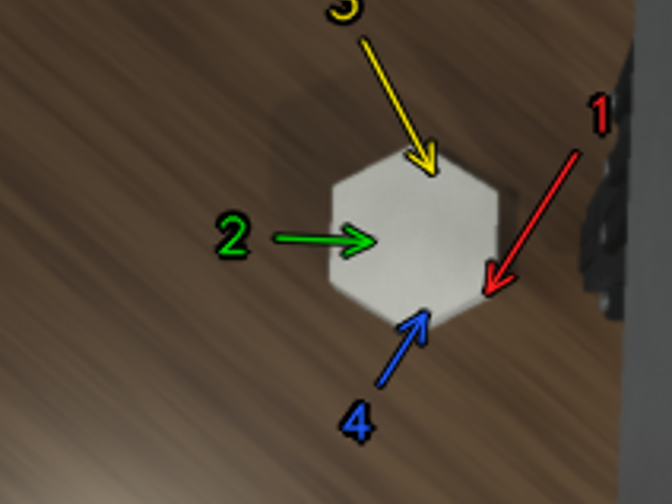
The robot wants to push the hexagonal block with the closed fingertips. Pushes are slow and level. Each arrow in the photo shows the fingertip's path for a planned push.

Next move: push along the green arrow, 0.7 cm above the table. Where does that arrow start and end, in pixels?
From [276, 238] to [371, 242]

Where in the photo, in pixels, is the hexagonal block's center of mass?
[414, 242]

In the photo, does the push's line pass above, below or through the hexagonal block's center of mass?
Through it

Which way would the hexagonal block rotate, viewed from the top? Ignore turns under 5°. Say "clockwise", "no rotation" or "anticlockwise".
no rotation
